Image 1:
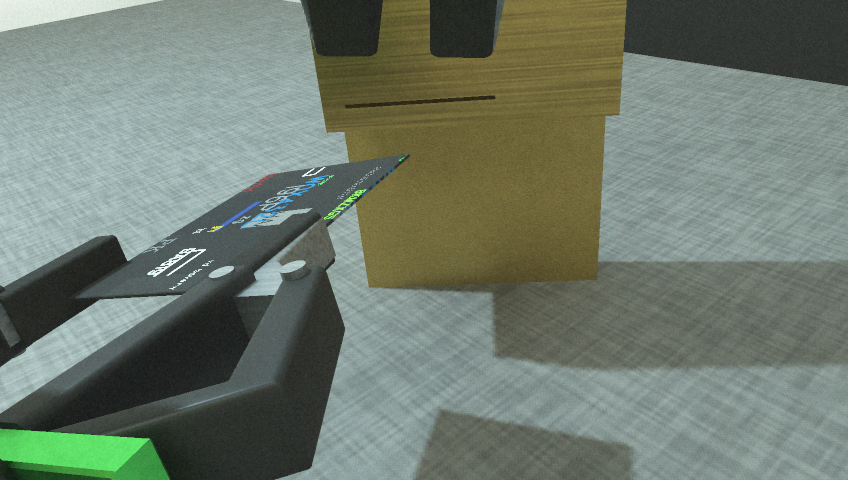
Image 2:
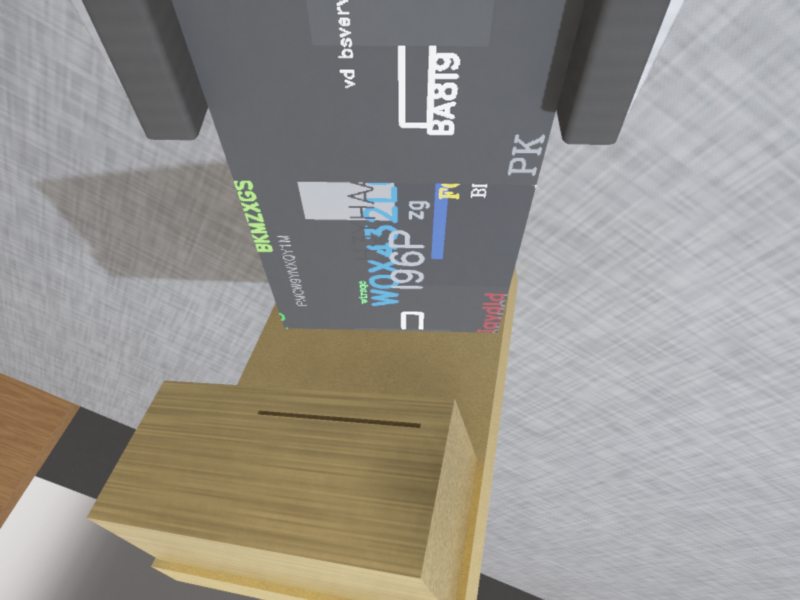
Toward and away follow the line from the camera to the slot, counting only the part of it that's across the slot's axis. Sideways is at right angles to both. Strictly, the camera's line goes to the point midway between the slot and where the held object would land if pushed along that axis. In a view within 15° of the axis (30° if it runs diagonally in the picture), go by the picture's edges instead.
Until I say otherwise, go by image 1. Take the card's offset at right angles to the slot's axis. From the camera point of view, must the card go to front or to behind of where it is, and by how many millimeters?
To front, 19 mm
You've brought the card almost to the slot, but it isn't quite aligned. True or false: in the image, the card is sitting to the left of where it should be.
True
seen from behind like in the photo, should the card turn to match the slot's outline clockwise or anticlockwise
clockwise
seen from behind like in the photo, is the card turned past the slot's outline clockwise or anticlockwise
anticlockwise
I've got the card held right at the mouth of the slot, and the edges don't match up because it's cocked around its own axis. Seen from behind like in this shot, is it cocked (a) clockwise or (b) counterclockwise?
b
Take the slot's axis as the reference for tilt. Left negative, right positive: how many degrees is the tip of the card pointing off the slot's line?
17°
